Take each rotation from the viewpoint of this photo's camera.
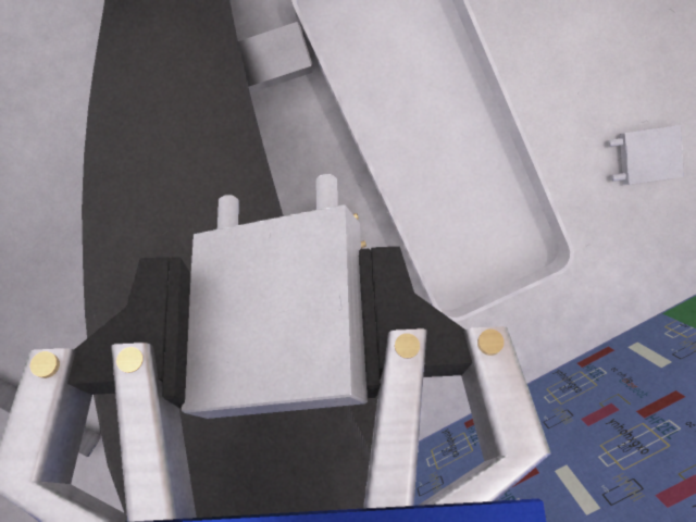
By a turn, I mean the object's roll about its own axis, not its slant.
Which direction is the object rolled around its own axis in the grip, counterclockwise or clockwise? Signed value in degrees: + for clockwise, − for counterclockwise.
-20

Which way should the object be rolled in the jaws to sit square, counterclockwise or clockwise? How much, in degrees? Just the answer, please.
Clockwise, 20 deg
